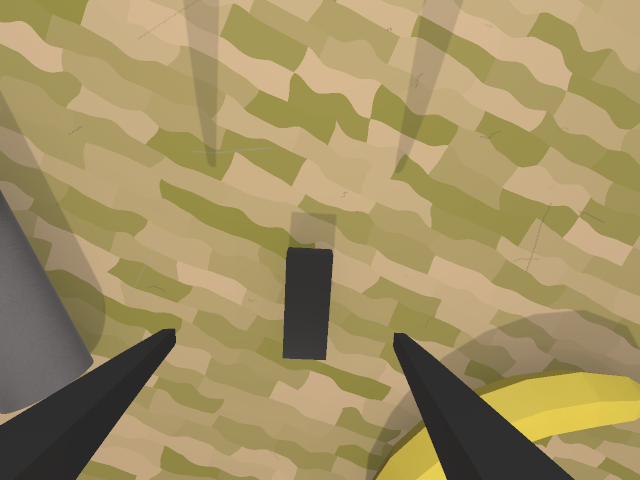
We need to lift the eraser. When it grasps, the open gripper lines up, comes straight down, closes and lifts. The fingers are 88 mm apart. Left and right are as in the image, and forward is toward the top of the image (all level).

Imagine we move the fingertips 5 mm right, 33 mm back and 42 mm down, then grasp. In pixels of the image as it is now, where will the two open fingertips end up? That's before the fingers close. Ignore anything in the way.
[223, 350] and [379, 353]

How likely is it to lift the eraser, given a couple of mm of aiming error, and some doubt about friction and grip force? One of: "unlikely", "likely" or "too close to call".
too close to call
